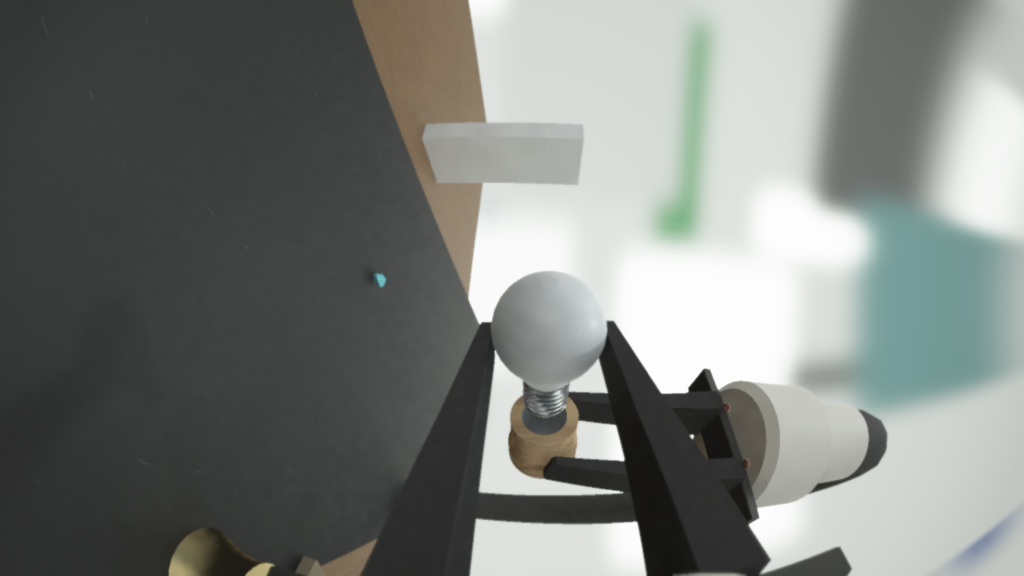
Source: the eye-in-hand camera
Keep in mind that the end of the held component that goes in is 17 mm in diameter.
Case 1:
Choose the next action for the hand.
It's lined up and straight, so guide it straight in.
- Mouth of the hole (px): [544, 415]
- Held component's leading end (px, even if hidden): [545, 400]
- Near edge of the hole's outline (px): [543, 435]
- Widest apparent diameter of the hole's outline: 46 px
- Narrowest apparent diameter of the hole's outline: 37 px
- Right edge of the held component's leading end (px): [565, 401]
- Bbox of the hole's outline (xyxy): [521, 397, 567, 435]
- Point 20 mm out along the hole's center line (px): [546, 385]
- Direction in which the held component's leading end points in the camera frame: [0.03, 0.80, 0.60]
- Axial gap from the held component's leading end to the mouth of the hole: 10.6 mm
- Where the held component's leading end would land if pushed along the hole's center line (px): [544, 415]
